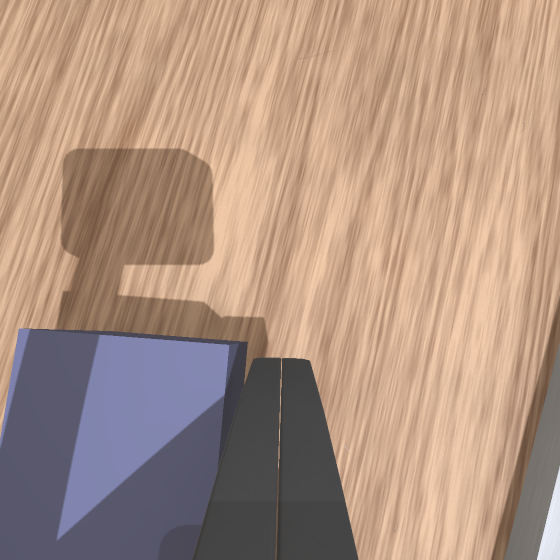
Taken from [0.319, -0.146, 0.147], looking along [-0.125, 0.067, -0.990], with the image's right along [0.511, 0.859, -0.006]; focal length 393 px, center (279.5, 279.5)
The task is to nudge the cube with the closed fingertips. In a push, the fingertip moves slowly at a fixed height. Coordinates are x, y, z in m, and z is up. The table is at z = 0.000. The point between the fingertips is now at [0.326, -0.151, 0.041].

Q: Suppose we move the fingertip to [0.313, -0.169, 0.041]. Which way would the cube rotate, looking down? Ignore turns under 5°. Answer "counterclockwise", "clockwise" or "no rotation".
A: counterclockwise
